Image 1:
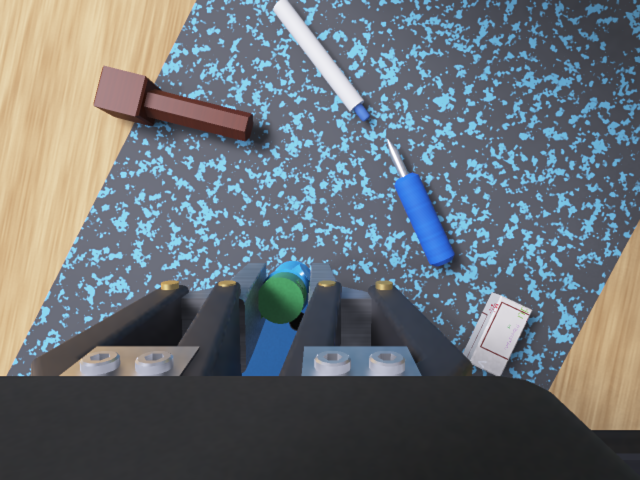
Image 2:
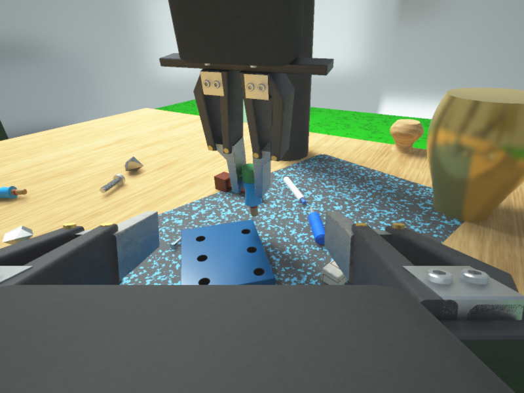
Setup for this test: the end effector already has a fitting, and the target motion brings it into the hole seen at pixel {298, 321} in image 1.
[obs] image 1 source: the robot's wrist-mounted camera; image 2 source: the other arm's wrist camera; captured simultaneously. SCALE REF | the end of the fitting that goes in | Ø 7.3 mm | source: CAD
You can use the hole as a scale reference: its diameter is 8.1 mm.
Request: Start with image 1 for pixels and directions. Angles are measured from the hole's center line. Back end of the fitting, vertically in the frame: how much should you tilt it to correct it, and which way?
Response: 4°, up

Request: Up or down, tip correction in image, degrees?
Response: Down 4°

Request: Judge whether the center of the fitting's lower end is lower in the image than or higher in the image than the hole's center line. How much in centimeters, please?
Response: Higher, 2.07 cm

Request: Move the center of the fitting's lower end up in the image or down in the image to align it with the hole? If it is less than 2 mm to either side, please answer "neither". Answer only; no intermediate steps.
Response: Down
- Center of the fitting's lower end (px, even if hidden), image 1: [297, 275]
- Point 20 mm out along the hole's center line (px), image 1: [294, 330]
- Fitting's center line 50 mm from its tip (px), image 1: [280, 299]
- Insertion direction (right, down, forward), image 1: [0.04, 0.00, 1.00]
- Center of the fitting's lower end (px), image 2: [254, 214]
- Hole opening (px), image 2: [245, 231]
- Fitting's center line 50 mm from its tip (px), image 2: [249, 168]
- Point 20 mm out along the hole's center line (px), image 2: [244, 213]
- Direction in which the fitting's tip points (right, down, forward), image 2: [0.07, 0.85, 0.52]
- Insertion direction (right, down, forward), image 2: [0.03, 0.88, 0.47]
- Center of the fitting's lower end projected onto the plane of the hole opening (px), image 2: [254, 220]
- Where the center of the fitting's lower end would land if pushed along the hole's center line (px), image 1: [298, 274]

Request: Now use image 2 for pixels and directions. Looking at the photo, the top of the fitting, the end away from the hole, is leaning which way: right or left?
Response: left

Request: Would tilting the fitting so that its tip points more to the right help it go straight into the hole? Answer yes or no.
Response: no
